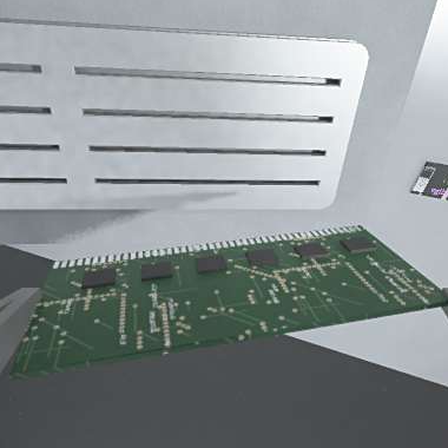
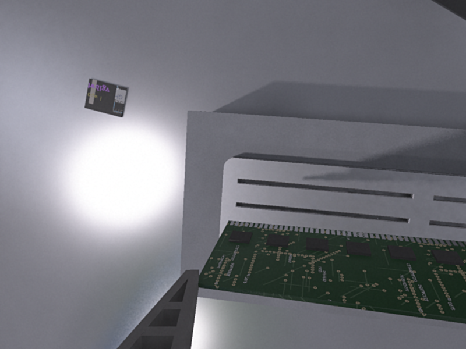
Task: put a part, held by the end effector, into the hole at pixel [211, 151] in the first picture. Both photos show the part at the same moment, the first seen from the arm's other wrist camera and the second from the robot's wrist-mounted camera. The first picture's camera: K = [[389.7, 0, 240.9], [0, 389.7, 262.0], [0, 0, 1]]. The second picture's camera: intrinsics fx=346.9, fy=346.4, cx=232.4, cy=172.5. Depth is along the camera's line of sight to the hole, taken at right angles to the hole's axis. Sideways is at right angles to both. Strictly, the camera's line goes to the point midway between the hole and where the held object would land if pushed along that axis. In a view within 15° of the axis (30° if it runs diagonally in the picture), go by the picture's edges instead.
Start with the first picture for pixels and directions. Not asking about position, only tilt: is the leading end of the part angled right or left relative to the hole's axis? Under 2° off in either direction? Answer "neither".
left
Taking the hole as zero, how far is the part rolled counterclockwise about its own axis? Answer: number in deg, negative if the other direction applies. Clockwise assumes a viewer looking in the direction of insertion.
3
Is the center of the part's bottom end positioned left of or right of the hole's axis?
left
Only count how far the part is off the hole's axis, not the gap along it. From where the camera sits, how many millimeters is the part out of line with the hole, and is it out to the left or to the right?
2 mm, to the left
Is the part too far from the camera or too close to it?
Too far from the camera, by 7 mm.
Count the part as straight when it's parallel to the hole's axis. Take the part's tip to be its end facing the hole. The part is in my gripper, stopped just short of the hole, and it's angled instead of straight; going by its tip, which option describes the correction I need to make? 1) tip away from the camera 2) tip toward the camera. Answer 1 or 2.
2
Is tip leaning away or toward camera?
away
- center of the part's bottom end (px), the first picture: [218, 244]
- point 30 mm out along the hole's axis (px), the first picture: [216, 187]
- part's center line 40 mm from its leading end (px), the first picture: [252, 327]
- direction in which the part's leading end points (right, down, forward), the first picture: [-0.23, -0.47, 0.85]
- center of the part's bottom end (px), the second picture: [342, 232]
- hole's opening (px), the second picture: [320, 212]
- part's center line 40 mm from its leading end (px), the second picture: [351, 299]
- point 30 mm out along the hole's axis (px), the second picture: [329, 230]
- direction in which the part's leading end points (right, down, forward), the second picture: [0.23, -0.32, 0.92]
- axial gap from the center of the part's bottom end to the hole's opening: 0.052 m
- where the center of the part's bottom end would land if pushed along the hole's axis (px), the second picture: [323, 200]
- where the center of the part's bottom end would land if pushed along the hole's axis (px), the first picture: [209, 167]
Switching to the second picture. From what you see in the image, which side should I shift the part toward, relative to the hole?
The left
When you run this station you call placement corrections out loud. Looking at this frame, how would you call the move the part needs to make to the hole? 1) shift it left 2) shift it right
1
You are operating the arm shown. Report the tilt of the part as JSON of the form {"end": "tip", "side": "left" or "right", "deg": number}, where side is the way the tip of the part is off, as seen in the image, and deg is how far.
{"end": "tip", "side": "right", "deg": 11}
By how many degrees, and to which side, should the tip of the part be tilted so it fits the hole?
11° to the left
